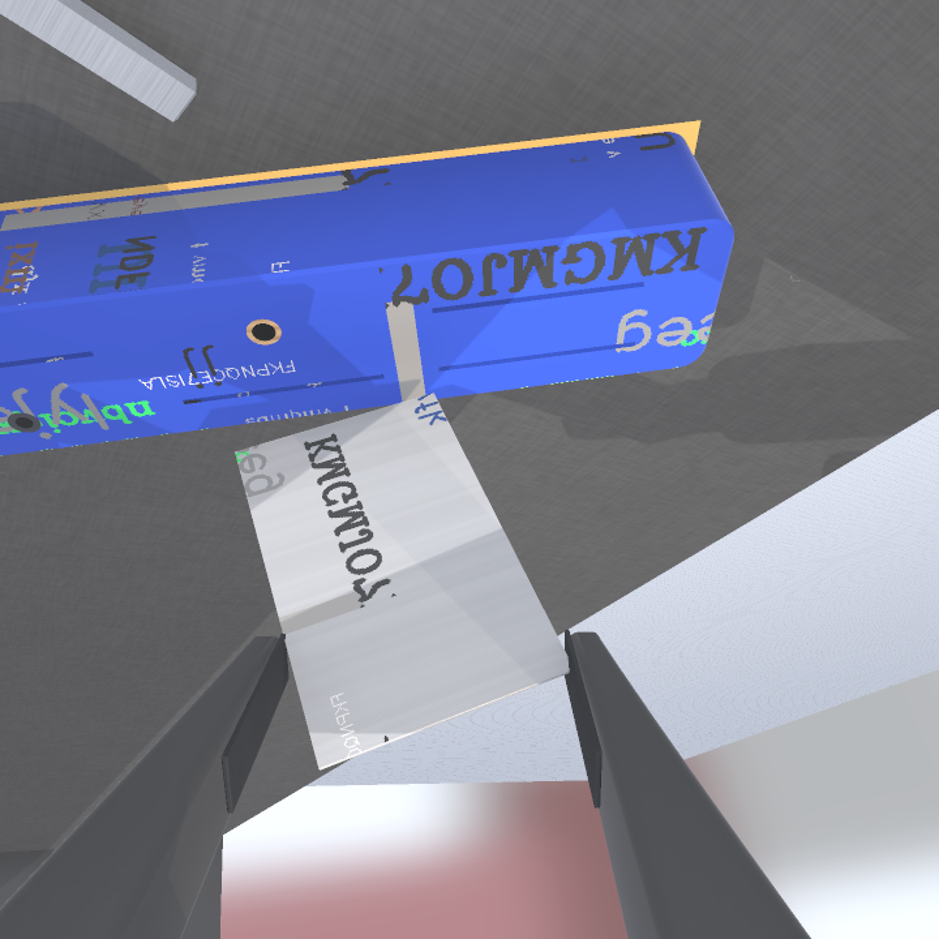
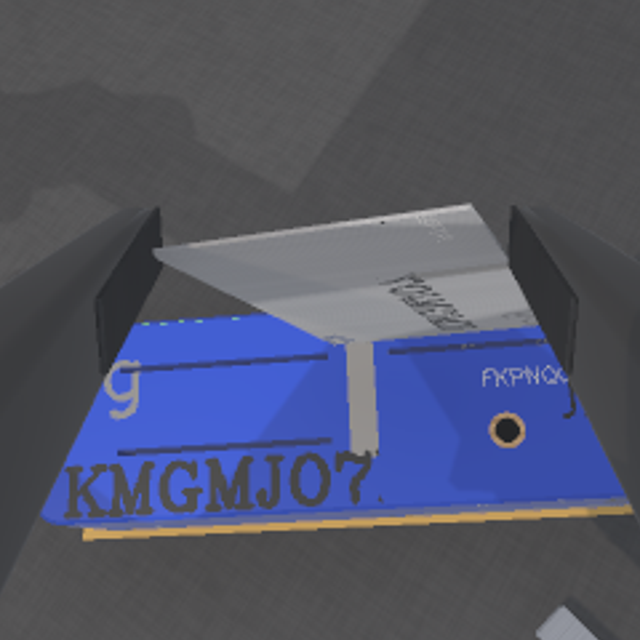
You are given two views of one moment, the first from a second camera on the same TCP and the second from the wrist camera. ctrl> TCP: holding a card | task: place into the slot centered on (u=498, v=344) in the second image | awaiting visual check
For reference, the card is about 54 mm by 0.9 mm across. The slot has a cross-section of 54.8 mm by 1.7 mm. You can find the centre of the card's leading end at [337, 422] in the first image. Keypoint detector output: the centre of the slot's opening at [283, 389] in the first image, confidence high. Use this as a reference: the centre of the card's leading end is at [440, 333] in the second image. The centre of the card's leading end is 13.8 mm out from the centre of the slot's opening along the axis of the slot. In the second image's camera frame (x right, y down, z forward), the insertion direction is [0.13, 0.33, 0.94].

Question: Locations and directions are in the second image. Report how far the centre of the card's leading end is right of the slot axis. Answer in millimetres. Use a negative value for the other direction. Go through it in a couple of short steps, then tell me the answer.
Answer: Leading end at [440, 333], slot at [498, 344]
Gap along the axis ≈ 13.8 mm
Pushed straight in, it lands at [441, 346]
Its miss has a component of 57.0 px left
Scale that way ≈ 4.06 px/mm
Offset = 57.0 / 4.06 = 14.0 mm
Answer: -14.0

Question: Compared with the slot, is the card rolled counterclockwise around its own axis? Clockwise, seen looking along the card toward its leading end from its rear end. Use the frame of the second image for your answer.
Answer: No

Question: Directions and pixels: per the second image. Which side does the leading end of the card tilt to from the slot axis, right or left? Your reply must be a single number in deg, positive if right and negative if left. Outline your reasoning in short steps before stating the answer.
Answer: Leading end at [440, 333]
50 mm back along its center line: [372, 284]
If it were straight, that would be at [436, 270]
The difference has a component of 64.7 px left
At about 5.35 px/mm, that's 64.7 / 5.35 = 12.1 mm
Its rear end leans asin(12.1 / 50) = 14° that way, so its leading end points right
Answer: 14

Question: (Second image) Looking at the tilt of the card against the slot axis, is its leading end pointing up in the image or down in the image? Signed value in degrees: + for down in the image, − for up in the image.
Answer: -2

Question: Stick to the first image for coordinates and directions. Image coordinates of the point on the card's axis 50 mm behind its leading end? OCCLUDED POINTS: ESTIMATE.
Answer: [395, 573]

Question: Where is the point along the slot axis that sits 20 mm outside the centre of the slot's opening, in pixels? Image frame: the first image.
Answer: [282, 445]

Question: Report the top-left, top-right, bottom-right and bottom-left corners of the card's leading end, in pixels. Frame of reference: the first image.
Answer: [240, 449], [428, 393], [428, 396], [240, 451]

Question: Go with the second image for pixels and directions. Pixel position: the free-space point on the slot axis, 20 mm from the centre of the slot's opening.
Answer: [502, 325]

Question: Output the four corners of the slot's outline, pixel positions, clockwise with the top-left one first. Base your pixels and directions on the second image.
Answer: [390, 348], [608, 333], [609, 340], [391, 355]

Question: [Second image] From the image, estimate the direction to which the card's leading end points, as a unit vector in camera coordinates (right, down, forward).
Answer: [0.37, 0.27, 0.89]

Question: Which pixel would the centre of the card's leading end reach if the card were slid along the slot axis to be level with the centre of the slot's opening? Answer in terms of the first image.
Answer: [335, 384]

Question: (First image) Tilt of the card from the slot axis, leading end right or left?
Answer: Left

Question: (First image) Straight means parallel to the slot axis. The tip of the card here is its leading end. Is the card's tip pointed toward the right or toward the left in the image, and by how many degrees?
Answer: Toward the left, 13°

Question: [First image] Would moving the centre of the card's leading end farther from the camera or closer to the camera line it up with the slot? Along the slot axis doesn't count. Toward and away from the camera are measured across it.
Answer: Farther

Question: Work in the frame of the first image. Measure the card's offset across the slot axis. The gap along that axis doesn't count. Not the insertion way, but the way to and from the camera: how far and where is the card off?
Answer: 2.3 mm too close to the camera
